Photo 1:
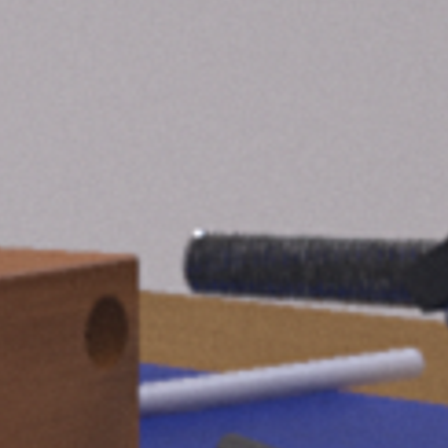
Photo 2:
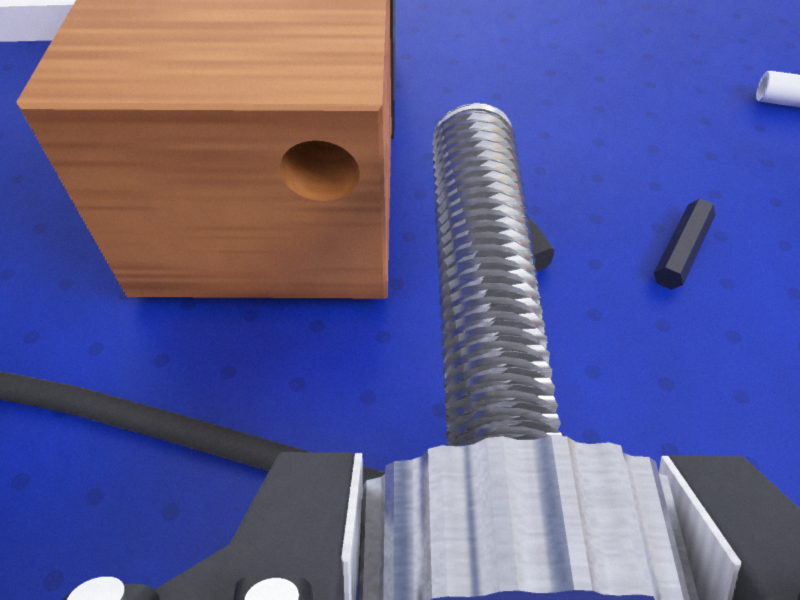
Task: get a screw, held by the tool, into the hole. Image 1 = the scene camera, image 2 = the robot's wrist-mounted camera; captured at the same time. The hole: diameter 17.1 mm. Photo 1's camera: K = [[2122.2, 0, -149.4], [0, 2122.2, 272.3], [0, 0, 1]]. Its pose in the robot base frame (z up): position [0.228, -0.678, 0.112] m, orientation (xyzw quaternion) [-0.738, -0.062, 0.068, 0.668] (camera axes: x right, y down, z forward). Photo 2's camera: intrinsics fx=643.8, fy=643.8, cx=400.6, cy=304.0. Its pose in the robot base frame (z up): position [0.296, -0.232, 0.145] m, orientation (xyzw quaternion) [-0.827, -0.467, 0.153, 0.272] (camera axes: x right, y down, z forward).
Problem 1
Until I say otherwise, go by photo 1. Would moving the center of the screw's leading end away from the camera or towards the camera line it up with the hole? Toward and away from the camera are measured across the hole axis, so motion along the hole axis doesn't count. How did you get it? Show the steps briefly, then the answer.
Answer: Photo 1: tip at x=198, y=262, hole at x=107, y=332
Photo 2: tip at x=472, y=135, hole at x=320, y=172
Let g be the gap along the axis, d the offset away from photo 1's camera, and s the offset downward in photo 1
s ≈ -17.8 mm
In photo 1 it looks 20.3 mm out along the axis: 0.82 g + 0.57 d + 0.01 s = 20.3
In photo 2 it looks 28.2 mm across the axis (right is positive): 1.0 d + 0.05 s = 28.2
Solving: g = 4.8 mm, d = 29.1 mm
So: Towards
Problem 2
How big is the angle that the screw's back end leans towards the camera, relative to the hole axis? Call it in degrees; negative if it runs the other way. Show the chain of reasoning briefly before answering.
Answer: Tip at x=198, y=262
50 mm back along its center line: x=391, y=272
If it were straight, that would be at x=390, y=273
The difference has a component of 0.7 px away from the camera
At about 2.15 px/mm, that's 0.7 / 2.15 = 0.3 mm
Its back end leans asin(0.3 / 50) = 0° that way
So: 0
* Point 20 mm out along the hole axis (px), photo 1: x=180, y=338
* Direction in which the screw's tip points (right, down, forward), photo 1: [-0.75, -0.05, 0.66]
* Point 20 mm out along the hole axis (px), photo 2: x=311, y=241
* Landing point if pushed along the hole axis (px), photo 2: x=471, y=120
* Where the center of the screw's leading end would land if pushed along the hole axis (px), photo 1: x=182, y=261
